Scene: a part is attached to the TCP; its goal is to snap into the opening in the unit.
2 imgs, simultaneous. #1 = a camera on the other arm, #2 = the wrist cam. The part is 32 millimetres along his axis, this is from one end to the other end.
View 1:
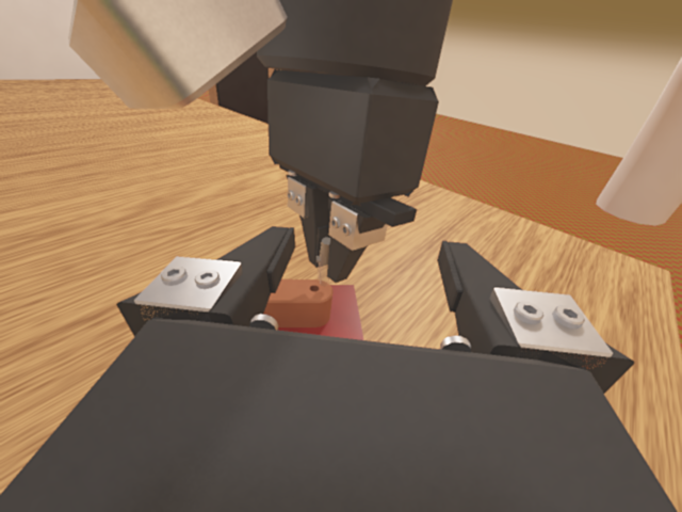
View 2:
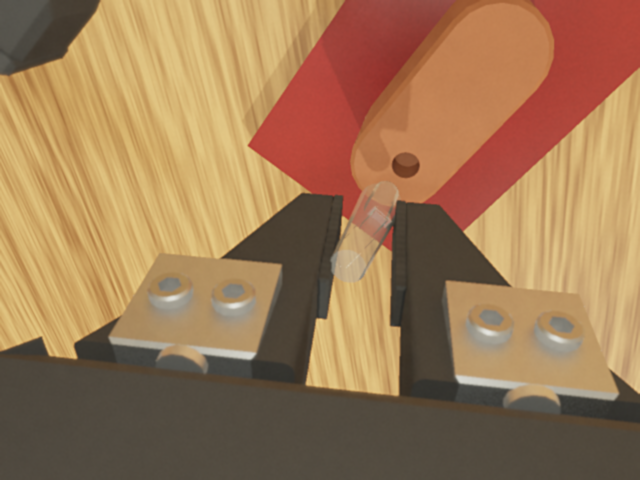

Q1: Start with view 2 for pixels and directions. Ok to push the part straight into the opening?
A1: No. Tilt the part's tail end 5° right and 4° away from the camera, pivoting on its tip. Move the part 0.3 cm right and 0.5 cm towards the camera. Then slide it straight in.
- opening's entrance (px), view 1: (314, 288)
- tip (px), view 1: (324, 283)
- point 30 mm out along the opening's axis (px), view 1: (316, 247)
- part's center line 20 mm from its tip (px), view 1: (325, 258)
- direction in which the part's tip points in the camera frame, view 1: [-0.09, 0.73, 0.68]
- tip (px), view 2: (386, 192)
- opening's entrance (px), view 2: (405, 165)
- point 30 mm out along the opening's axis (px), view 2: (392, 238)
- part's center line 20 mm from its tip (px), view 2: (365, 232)
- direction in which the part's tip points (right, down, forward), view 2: [0.28, -0.42, 0.86]
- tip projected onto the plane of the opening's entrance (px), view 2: (388, 183)
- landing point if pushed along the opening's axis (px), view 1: (323, 288)
